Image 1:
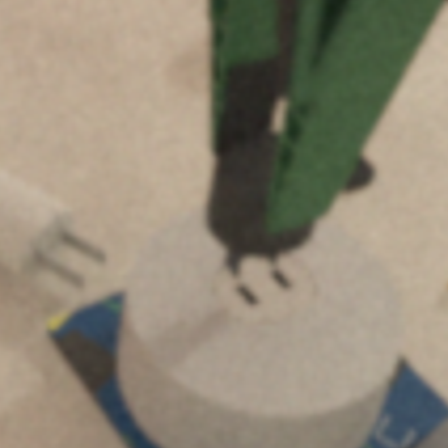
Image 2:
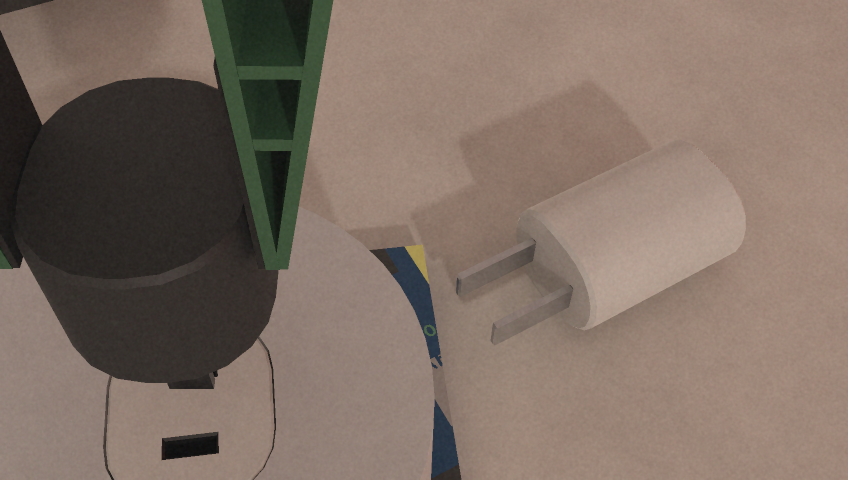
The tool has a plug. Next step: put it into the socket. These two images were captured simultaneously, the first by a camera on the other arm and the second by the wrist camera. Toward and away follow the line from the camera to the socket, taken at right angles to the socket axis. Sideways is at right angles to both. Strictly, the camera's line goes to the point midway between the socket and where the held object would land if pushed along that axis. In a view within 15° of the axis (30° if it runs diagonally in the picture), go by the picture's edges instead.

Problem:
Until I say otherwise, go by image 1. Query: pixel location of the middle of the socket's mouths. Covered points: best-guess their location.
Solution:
(264, 287)
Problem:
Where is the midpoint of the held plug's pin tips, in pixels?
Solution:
(249, 266)
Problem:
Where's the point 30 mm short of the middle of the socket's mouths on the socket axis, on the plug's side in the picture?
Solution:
(281, 213)
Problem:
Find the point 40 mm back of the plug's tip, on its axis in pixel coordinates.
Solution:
(272, 163)
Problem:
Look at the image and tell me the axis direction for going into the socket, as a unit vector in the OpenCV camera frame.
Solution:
[-0.13, 0.79, 0.59]
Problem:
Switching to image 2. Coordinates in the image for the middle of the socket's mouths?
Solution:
(190, 406)
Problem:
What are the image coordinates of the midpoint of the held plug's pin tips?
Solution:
(198, 346)
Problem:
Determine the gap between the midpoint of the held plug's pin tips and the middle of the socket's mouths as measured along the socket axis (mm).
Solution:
8.9 mm
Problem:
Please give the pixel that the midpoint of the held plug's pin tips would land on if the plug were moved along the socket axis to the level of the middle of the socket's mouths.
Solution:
(208, 375)
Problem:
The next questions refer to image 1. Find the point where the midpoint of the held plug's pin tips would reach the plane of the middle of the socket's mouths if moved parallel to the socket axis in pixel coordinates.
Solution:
(245, 287)
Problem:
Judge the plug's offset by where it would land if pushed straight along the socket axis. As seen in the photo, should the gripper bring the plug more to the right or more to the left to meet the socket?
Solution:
It should bring it more to the right.
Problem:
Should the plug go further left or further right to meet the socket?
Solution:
right
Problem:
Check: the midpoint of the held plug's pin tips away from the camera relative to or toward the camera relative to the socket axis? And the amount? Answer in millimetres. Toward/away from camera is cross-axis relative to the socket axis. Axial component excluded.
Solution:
Toward, 1.7 mm
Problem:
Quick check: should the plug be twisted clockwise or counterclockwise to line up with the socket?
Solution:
counterclockwise
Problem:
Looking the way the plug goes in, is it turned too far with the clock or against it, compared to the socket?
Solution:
With it
